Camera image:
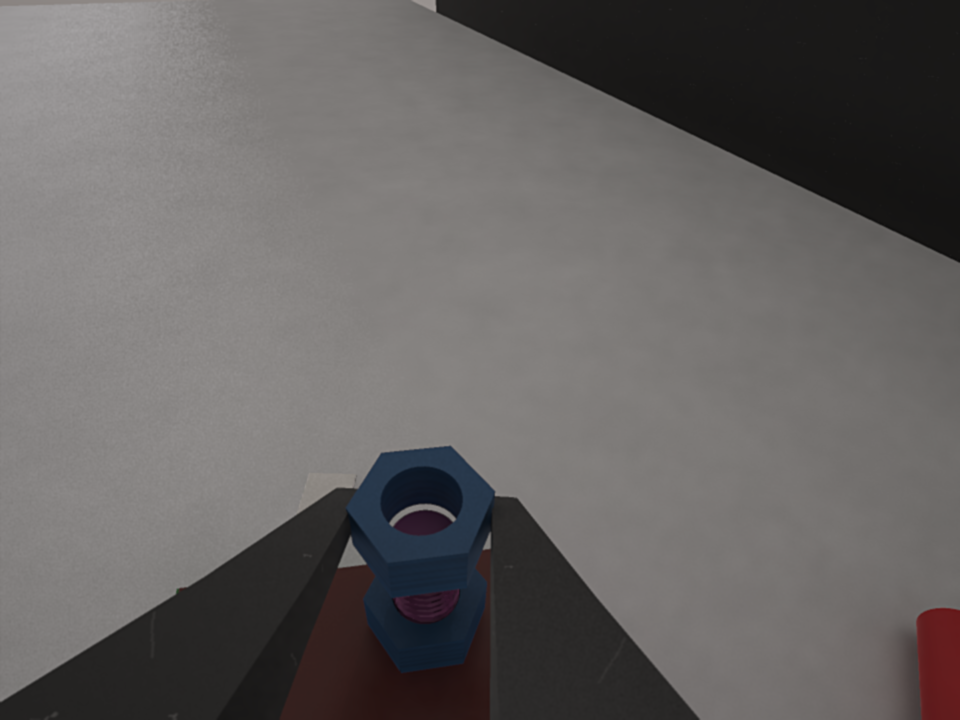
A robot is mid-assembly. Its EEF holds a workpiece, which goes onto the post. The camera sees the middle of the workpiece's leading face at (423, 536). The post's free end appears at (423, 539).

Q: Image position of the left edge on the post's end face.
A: (389, 541)

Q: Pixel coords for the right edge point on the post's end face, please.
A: (457, 536)

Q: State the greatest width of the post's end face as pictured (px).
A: 68 px

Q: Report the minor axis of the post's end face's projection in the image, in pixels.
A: 60 px

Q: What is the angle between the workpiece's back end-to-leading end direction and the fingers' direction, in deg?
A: 59 degrees

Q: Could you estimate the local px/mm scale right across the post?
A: 3.8

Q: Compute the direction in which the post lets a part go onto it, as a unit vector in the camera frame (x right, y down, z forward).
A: [-0.04, 0.74, 0.68]

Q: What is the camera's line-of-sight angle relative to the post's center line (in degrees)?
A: 31 degrees

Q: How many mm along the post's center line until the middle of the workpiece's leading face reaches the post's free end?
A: 1.2 mm

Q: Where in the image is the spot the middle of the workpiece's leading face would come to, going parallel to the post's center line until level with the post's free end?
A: (423, 539)

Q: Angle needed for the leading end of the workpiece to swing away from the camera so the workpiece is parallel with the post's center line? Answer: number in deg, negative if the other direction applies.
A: 0
